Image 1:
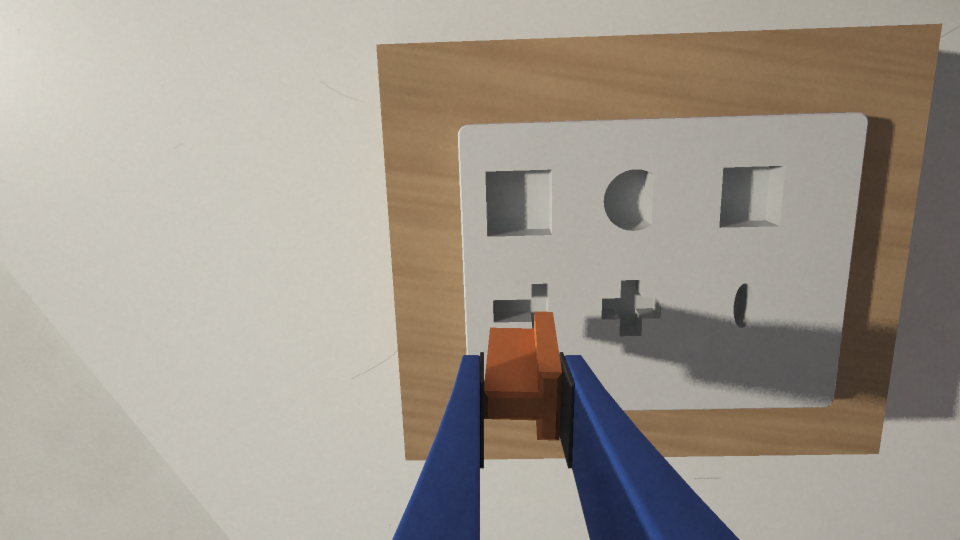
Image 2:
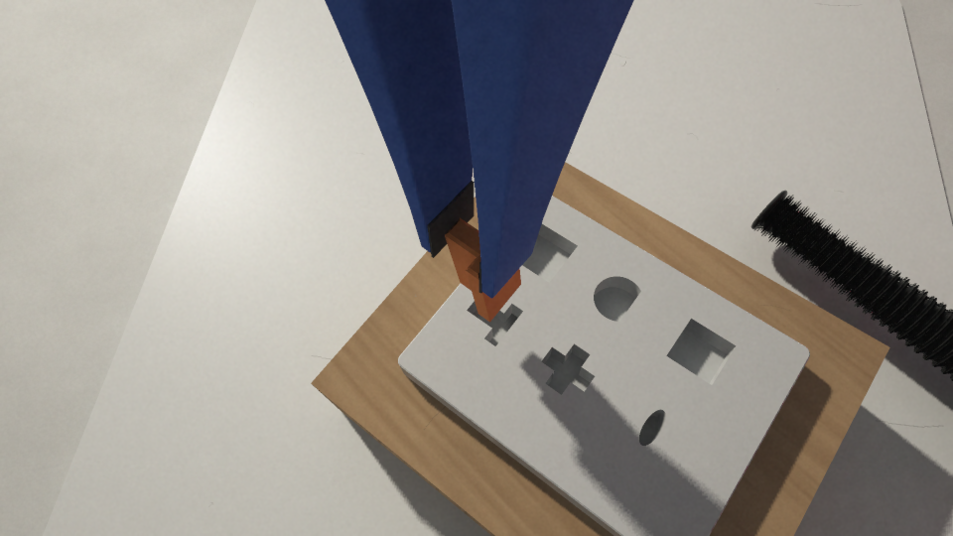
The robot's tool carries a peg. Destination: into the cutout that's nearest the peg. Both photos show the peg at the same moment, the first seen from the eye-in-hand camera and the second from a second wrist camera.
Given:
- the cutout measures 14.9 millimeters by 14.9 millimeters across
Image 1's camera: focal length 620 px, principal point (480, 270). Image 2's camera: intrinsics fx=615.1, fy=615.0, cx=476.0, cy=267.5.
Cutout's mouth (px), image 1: (520, 310)
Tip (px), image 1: (520, 338)
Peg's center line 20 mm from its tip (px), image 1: (521, 378)
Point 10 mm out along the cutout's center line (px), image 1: (522, 323)
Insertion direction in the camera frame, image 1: [0.03, -0.25, 0.97]
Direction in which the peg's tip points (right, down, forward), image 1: [0.06, -0.31, 0.95]
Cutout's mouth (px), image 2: (490, 315)
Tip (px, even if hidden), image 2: (486, 290)
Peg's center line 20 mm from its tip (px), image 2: (479, 261)
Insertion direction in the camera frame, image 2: [0.05, 0.44, 0.90]
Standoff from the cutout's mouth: 19.8 mm
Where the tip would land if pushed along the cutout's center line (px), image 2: (488, 315)
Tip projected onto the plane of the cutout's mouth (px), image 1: (518, 311)
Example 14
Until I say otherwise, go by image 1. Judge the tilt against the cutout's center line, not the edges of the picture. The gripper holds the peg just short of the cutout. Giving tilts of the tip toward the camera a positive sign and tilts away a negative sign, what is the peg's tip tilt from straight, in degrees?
+2.8°
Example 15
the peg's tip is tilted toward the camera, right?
yes
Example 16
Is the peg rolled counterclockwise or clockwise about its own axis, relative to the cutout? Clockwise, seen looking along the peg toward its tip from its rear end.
Clockwise
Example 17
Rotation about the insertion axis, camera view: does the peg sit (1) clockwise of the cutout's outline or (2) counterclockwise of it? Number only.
1
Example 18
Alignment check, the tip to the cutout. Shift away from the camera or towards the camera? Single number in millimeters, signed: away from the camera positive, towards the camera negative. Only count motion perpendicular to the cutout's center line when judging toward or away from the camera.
-0.2
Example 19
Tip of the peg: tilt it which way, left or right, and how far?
2.1° to the left
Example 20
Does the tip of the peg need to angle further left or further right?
Further left
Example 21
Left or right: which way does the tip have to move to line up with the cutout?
Right
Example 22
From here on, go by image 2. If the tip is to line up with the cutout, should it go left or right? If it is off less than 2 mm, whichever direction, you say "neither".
neither
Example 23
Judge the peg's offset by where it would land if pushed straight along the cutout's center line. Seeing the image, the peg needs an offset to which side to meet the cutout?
The right
